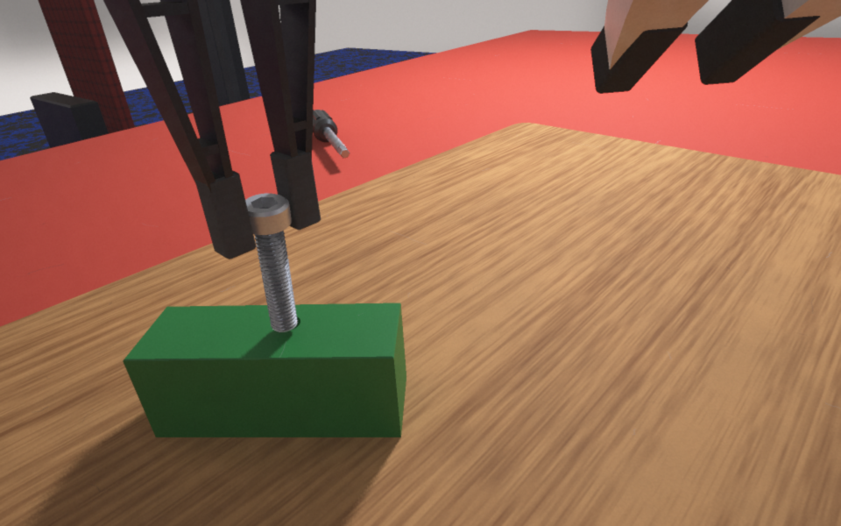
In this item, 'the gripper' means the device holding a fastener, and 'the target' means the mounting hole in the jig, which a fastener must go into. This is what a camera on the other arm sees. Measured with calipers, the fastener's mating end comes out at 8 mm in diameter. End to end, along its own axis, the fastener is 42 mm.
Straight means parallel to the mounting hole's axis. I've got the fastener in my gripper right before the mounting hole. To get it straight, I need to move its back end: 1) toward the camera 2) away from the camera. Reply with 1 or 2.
2

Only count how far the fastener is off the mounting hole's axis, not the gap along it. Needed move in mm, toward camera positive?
-3.5 mm

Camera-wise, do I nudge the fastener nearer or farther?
farther

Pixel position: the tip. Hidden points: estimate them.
[284, 324]

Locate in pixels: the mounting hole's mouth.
[287, 323]

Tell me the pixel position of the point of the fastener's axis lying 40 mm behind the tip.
[265, 208]

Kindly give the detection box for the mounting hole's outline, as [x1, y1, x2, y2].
[273, 315, 300, 331]

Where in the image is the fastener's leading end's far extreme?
[282, 316]

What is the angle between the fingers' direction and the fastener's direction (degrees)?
6 deg

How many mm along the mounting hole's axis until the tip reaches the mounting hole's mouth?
2.3 mm

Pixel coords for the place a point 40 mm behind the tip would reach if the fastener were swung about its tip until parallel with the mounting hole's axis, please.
[257, 203]

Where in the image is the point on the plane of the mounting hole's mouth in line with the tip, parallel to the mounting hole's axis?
[285, 330]

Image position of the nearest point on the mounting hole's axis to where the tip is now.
[285, 317]
